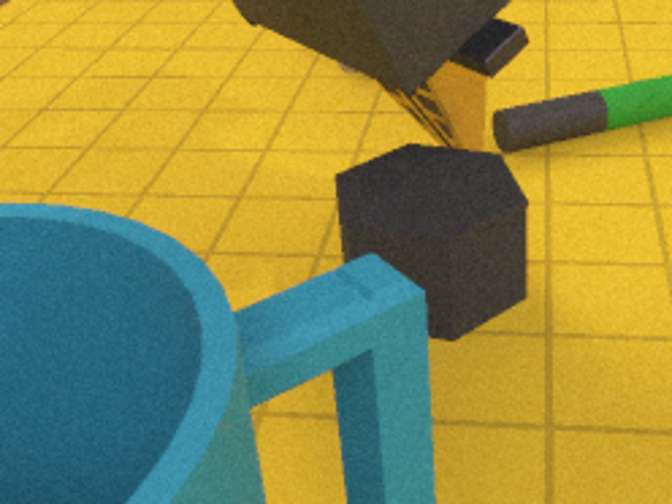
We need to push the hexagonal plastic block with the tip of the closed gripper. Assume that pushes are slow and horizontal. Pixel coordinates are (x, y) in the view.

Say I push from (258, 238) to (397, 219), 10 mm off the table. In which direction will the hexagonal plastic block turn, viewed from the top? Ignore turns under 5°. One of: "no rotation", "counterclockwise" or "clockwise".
clockwise
